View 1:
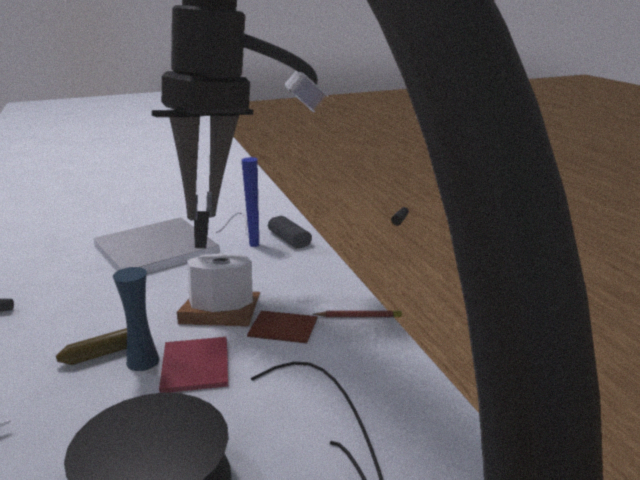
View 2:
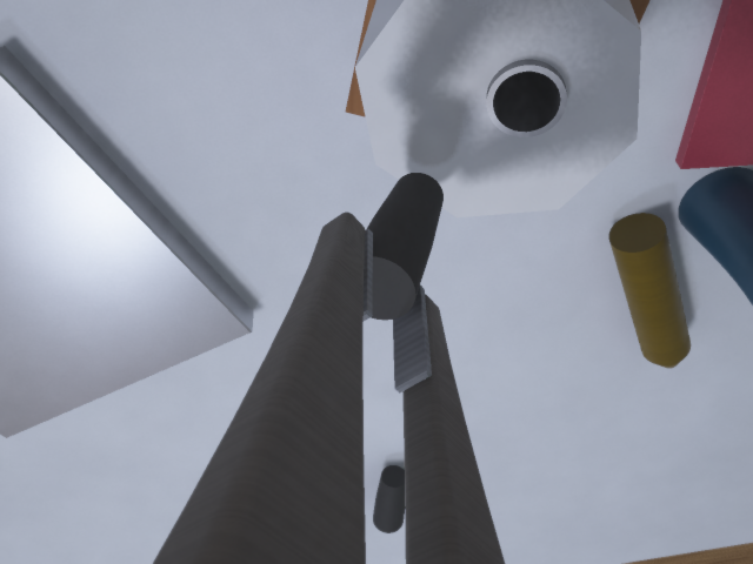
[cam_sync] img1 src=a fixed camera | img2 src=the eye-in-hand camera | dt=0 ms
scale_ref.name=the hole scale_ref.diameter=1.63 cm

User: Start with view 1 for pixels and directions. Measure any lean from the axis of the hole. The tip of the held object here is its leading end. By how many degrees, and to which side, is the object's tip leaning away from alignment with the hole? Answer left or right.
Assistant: 4.3 degrees, left

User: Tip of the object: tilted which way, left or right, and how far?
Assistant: 4.3° to the left

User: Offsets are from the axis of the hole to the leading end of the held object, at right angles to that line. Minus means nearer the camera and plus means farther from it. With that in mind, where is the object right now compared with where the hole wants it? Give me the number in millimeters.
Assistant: +26.1 mm

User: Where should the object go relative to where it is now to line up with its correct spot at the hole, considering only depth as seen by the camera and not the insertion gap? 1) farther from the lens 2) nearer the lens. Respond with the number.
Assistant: 2
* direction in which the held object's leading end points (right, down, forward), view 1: [-0.05, 1.00, 0.07]
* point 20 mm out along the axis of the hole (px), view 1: (220, 242)

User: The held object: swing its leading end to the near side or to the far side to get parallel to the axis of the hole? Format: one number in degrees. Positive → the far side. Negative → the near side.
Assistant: 8.1

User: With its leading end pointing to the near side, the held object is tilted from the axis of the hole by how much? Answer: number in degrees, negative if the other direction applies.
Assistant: 8.1
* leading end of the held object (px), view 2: (418, 195)
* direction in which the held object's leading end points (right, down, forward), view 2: [0.26, -0.58, 0.78]
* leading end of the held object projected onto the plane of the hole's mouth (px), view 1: (200, 254)
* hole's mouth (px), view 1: (221, 259)
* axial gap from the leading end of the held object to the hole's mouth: 0.82 cm
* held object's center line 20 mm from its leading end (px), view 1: (201, 230)
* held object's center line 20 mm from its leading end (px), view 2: (401, 235)
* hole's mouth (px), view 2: (526, 102)
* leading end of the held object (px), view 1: (200, 247)
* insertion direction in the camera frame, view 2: [0.12, -0.65, 0.75]
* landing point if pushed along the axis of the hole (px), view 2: (421, 177)
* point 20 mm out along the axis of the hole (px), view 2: (529, 143)

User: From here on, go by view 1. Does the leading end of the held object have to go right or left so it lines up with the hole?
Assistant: right

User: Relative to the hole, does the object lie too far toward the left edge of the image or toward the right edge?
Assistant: It lies too far toward the left edge.

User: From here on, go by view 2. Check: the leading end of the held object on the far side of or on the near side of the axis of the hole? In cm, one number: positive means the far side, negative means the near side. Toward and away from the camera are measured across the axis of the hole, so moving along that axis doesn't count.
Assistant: 2.26

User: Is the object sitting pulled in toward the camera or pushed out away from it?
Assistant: Pushed out away from the camera, 22.6 mm.

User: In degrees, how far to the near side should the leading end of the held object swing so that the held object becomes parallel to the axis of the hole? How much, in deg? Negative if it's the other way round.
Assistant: 4.3

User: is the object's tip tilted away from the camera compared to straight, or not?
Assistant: yes
